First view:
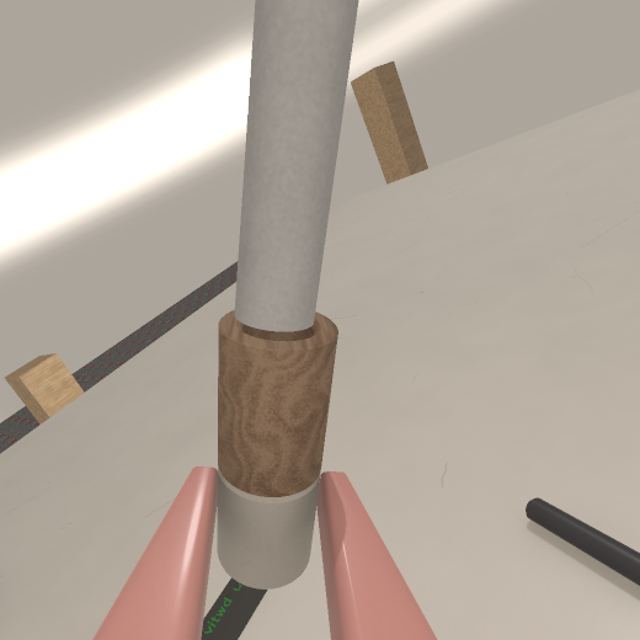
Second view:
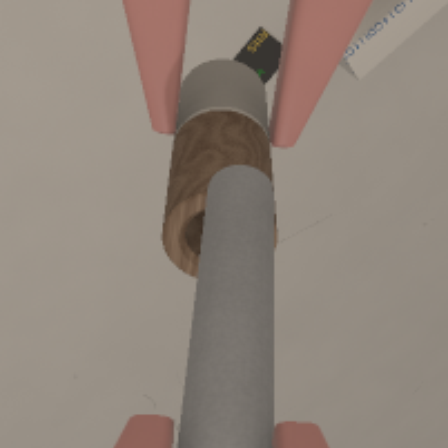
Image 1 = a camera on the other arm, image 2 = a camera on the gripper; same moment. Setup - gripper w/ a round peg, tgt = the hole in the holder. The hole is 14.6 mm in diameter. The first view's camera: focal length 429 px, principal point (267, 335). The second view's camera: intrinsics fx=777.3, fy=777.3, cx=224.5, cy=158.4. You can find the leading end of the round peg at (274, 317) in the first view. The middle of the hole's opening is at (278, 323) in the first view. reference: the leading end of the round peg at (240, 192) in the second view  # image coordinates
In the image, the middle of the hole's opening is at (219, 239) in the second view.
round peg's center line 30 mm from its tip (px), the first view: (296, 99)
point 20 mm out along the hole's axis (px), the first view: (285, 223)
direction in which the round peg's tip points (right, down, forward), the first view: [-0.09, 0.93, 0.37]
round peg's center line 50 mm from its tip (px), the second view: (227, 413)
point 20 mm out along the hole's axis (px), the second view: (218, 306)
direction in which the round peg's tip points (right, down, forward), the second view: [0.05, -0.56, 0.83]
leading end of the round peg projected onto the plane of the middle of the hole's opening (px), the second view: (240, 167)
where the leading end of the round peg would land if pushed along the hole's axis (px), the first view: (271, 365)
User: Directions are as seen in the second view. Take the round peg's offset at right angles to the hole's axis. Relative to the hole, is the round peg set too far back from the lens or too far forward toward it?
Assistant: Too far forward toward the lens, 18.1 mm.
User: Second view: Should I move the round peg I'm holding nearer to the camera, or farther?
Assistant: I should move it farther.
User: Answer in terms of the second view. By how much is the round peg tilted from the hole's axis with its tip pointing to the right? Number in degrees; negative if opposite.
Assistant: +3
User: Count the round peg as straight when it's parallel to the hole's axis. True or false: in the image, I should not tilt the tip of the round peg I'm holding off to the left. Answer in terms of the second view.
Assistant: False
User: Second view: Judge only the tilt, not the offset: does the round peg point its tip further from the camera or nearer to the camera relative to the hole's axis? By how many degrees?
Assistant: nearer, 1°
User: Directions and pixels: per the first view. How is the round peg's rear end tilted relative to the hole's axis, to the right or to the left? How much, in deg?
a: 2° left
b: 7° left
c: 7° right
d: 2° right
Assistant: d
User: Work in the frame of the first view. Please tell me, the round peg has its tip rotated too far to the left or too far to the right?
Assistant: Too far to the left.
